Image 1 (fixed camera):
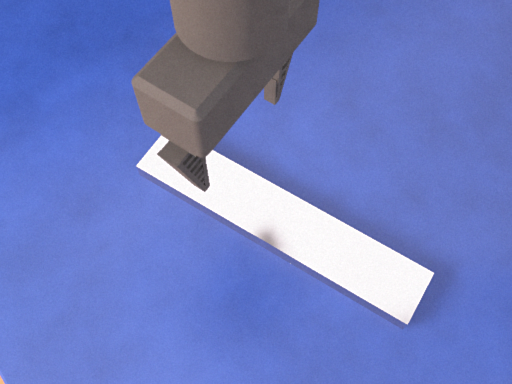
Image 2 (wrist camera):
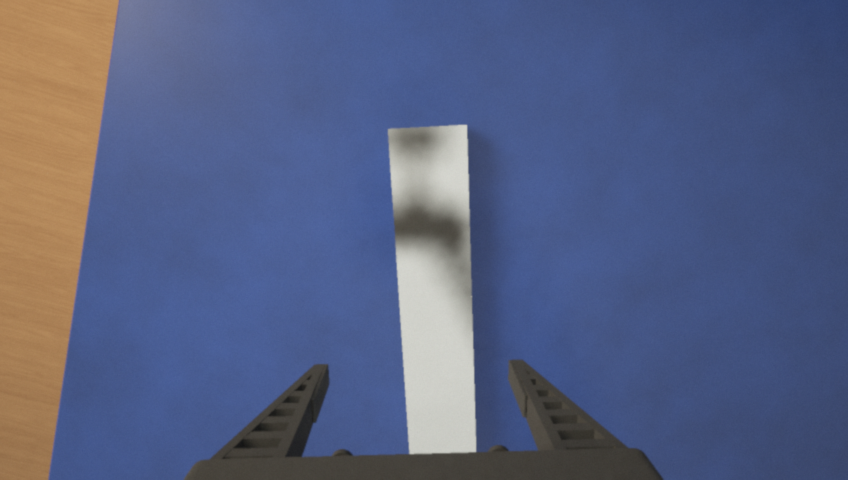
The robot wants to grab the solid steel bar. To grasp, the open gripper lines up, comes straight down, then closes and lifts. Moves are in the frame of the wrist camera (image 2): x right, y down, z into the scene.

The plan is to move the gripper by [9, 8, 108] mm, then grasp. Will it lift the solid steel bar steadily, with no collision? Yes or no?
Yes
